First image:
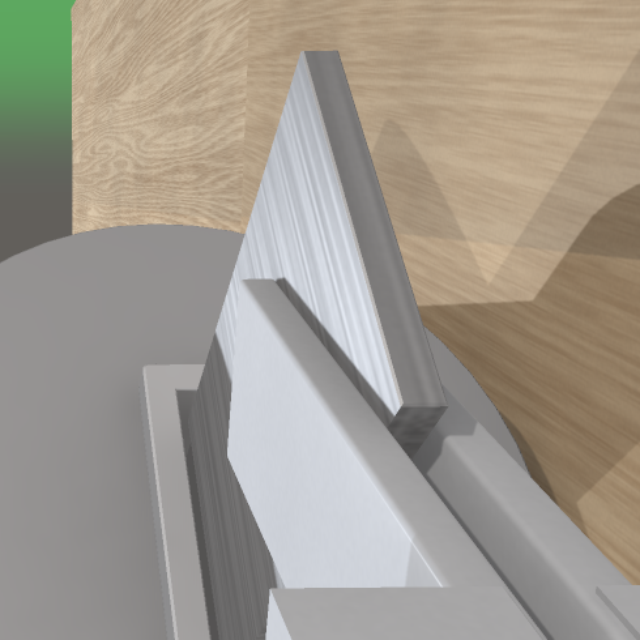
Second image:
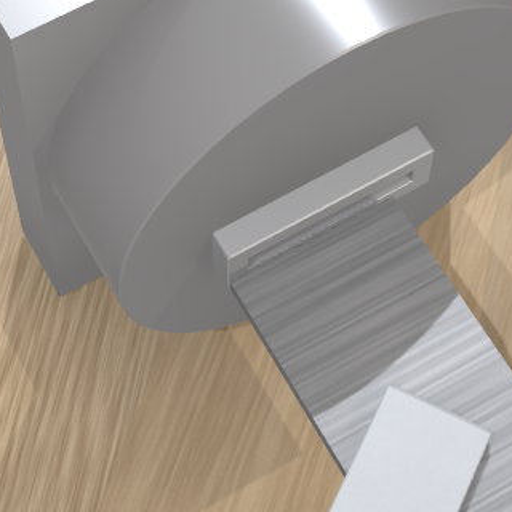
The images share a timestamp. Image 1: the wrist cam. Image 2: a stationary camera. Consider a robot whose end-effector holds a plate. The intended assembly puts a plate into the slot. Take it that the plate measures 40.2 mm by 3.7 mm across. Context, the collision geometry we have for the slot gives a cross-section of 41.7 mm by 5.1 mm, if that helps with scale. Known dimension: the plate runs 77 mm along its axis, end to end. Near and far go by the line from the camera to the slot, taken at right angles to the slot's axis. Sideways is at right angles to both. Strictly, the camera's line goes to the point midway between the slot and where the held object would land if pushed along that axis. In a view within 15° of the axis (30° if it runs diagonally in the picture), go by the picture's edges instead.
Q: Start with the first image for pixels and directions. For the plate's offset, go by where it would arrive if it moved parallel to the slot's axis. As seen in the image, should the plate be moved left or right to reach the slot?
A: Left
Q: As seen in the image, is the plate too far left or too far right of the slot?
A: Too far right
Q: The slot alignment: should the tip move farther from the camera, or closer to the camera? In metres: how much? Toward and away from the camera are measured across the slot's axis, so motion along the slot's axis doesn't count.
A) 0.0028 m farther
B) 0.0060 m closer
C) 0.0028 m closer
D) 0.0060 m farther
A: D
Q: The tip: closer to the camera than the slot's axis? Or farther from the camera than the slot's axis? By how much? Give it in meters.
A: closer, 0.0060 m
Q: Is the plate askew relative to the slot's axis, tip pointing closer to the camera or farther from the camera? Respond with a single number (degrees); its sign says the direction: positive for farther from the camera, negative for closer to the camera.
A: 1
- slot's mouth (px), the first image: (210, 508)
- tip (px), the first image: (217, 543)
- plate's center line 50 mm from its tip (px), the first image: (295, 365)
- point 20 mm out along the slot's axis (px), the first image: (234, 446)
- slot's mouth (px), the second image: (332, 219)
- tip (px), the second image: (311, 241)
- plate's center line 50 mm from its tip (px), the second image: (440, 441)
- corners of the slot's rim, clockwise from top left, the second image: (248, 258), (414, 170), (412, 181), (248, 268)
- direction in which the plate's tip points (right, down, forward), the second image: [-0.49, -0.71, 0.51]
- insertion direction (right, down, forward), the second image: [-0.50, -0.71, 0.50]
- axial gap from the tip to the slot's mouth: 0.0025 m
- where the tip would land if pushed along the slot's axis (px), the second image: (305, 232)
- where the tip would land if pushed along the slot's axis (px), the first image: (215, 550)
